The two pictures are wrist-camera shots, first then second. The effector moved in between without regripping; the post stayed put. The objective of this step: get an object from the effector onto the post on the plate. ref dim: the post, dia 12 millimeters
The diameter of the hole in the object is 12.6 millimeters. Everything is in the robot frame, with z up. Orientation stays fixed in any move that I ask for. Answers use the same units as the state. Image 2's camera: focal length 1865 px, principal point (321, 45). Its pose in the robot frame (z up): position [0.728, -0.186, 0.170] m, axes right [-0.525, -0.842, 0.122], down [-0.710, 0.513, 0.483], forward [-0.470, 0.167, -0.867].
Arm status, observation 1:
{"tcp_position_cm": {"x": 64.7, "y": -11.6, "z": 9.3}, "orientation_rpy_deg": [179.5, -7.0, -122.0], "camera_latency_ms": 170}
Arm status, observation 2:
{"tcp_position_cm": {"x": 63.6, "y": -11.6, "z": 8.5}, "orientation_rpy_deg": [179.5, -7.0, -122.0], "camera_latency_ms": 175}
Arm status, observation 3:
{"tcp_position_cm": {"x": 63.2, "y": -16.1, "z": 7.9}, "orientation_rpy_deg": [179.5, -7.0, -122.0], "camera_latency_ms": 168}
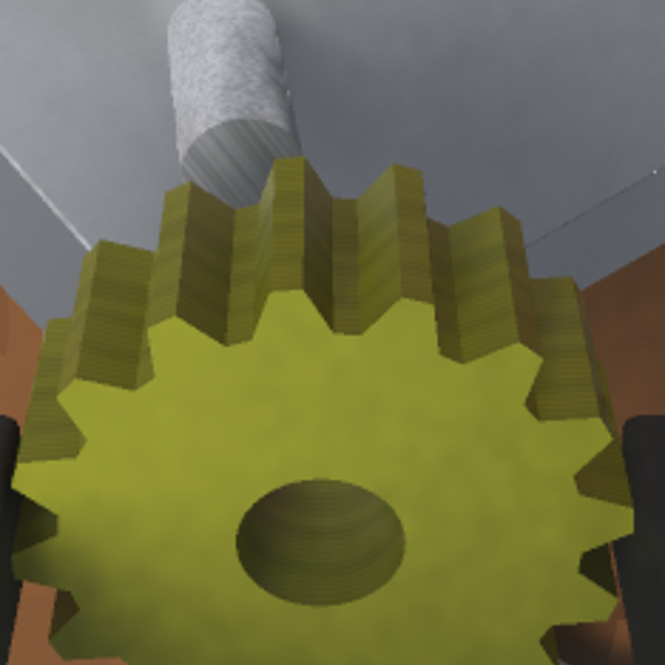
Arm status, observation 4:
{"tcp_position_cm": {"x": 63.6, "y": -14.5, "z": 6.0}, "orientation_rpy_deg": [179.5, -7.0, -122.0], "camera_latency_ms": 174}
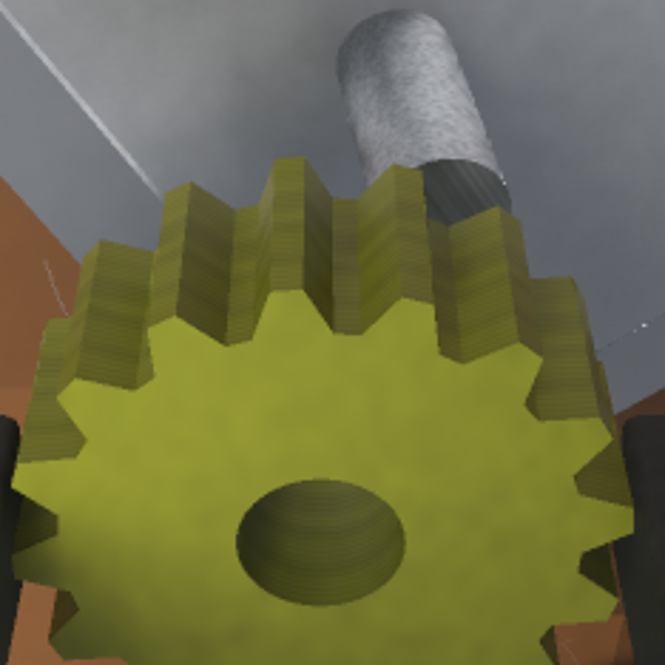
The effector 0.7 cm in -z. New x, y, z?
{"x": 63.6, "y": -14.5, "z": 5.3}
